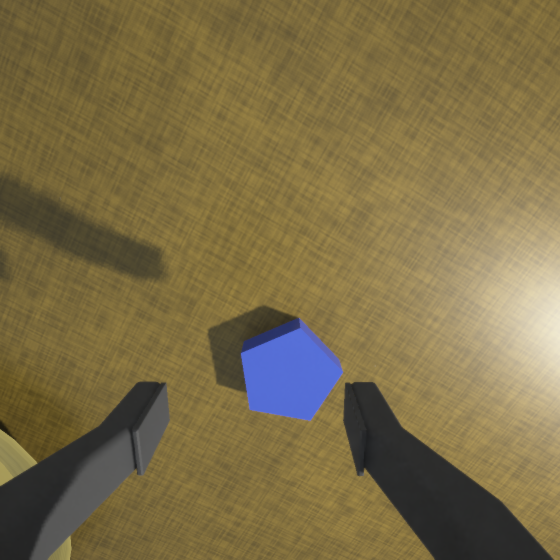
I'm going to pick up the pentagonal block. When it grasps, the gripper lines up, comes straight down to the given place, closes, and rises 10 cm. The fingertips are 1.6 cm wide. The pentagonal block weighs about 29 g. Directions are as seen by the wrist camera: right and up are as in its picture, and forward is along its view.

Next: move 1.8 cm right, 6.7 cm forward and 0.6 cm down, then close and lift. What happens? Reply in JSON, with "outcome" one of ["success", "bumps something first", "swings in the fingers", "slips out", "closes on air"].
{"outcome": "success"}

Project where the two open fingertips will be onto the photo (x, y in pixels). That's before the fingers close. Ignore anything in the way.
(237, 370) and (354, 371)

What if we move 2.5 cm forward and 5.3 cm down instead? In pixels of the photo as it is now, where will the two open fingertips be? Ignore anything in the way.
(186, 499) and (333, 500)

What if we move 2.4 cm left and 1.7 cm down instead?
(104, 446) and (279, 447)

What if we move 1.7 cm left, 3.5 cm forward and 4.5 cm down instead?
(155, 471) and (294, 472)

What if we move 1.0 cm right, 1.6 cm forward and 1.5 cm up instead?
(203, 353) and (361, 353)
